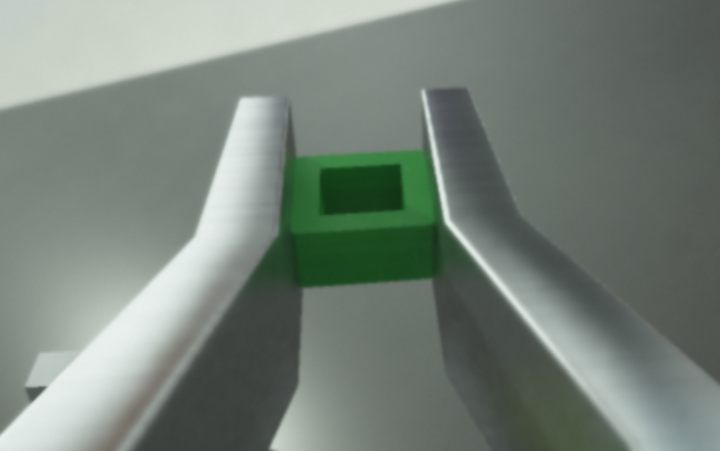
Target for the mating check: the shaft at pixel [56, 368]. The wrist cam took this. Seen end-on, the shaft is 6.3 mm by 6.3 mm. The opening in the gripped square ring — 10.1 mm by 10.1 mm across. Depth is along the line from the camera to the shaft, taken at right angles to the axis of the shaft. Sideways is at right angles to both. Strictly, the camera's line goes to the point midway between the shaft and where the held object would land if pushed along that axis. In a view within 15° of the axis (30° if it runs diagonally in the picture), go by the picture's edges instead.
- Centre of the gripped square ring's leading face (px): (365, 242)
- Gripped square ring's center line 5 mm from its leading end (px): (363, 211)
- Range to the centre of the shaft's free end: 13.0 cm
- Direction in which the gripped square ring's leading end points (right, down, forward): [-0.01, 0.83, 0.56]
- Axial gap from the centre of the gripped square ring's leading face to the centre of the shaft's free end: 18.7 mm
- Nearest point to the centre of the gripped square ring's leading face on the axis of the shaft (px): (17, 260)
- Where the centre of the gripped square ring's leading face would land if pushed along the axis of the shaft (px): (372, 348)
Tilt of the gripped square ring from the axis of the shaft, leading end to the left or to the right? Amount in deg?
0°
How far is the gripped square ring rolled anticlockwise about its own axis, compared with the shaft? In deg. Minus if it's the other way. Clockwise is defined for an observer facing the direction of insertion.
2
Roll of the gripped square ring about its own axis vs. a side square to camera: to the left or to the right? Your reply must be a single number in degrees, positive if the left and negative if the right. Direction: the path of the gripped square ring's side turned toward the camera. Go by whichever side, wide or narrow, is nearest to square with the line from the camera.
1
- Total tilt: 0°
